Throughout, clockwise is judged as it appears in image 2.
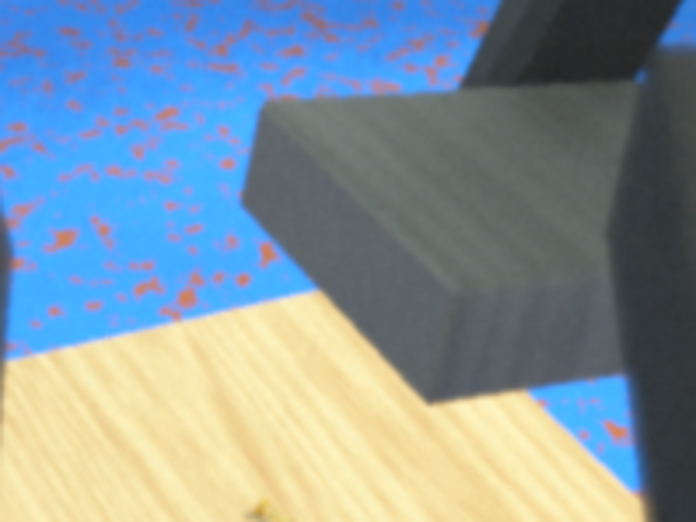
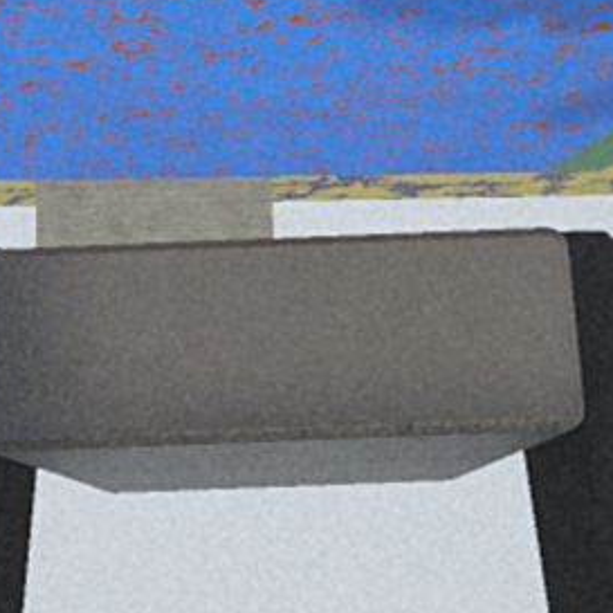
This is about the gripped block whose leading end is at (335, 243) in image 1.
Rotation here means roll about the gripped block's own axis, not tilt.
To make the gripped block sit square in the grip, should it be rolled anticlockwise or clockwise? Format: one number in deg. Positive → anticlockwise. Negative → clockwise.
-1
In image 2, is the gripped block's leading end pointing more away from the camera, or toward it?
away
